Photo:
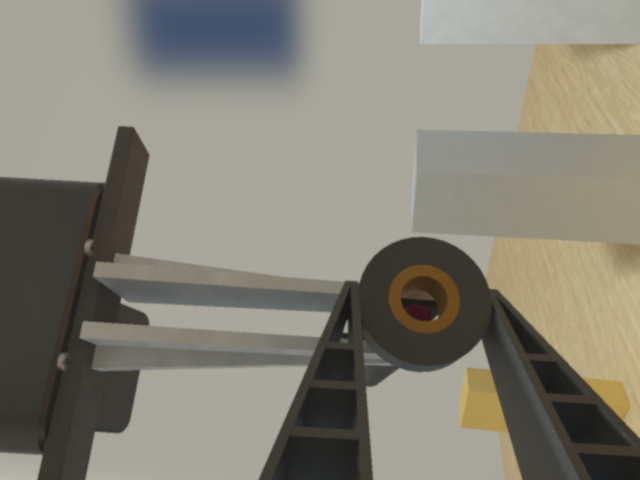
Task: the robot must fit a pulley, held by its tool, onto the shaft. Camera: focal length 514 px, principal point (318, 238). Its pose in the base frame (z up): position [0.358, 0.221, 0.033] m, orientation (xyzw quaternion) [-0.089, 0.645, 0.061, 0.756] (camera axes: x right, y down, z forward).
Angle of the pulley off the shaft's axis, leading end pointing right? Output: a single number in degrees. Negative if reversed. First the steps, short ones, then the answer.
Leading end at (416, 310)
10 mm back along its center line: (422, 301)
If it were straight, that would be at (424, 301)
The difference has a component of 2.1 px left
At about 3.8 px/mm, that's 2.1 / 3.8 = 0.6 mm
Its back end leans asin(0.6 / 10) = 3° that way, so its leading end points right
Answer: 3

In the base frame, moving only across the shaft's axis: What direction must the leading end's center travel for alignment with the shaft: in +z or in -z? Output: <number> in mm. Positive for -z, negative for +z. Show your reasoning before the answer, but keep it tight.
Move right ≈ 0.6 mm, along [0.17, -0.01, -0.98]
Move down in the image ≈ 1.9 mm, along [-0.54, 0.84, -0.11]
z: 0.6 × -0.98 + 1.9 × -0.11 = -0.8 mm
Answer: 0.8

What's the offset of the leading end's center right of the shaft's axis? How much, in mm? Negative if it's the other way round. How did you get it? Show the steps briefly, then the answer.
Leading end at (416, 310), shaft at (417, 319)
Gap along the axis ≈ 3.5 mm
Pushed straight on, it lands at (414, 313)
Its miss has a component of 2.0 px left
Scale that way ≈ 3.48 px/mm
Offset = 2.0 / 3.48 = 0.6 mm
Answer: -0.6

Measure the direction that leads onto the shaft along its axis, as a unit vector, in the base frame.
[0.82, 0.55, 0.14]

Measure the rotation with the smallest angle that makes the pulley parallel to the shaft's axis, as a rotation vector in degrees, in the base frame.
[2, -3, 0]

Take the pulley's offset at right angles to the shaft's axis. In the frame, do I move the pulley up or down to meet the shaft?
down

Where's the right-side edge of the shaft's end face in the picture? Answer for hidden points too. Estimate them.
(430, 319)

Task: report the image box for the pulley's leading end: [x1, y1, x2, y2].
[356, 253, 478, 372]

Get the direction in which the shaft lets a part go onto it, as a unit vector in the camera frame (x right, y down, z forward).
[-0.02, 0.36, 0.93]

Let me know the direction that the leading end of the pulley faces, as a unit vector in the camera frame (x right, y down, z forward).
[0.04, 0.37, 0.93]

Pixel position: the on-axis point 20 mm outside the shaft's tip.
(432, 303)
